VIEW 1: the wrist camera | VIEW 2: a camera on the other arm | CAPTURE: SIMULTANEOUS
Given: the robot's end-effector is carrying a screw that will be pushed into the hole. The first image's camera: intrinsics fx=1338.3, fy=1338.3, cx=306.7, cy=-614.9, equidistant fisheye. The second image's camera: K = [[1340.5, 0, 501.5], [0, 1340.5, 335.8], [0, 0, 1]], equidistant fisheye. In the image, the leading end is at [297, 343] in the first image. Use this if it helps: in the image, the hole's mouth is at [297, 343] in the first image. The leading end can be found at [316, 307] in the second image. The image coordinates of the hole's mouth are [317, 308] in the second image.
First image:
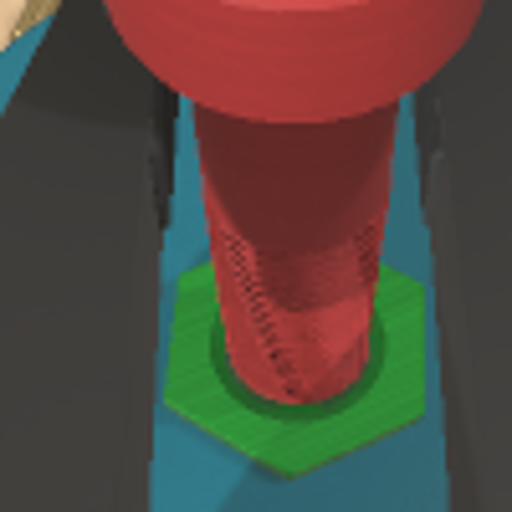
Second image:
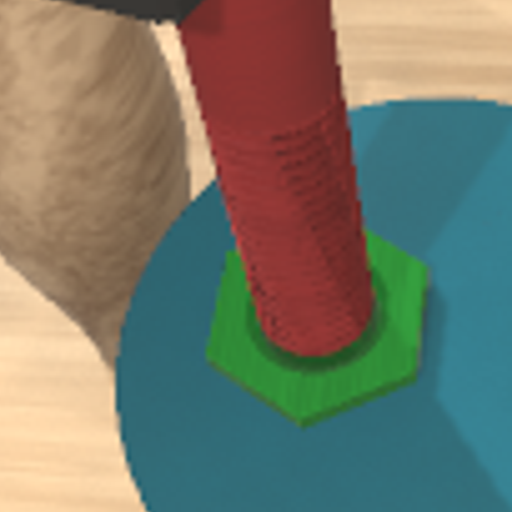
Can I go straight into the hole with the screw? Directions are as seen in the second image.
Yes. It's lined up and straight, so push it straight in.
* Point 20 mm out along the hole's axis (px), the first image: [297, 298]
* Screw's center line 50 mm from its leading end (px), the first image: [296, 209]
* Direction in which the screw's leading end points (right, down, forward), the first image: [0.00, 0.86, 0.51]
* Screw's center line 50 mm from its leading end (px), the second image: [276, 125]
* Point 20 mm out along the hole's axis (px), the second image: [303, 245]
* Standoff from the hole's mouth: 0.0005 m
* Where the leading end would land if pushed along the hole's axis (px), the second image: [316, 308]
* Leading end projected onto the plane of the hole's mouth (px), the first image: [297, 344]
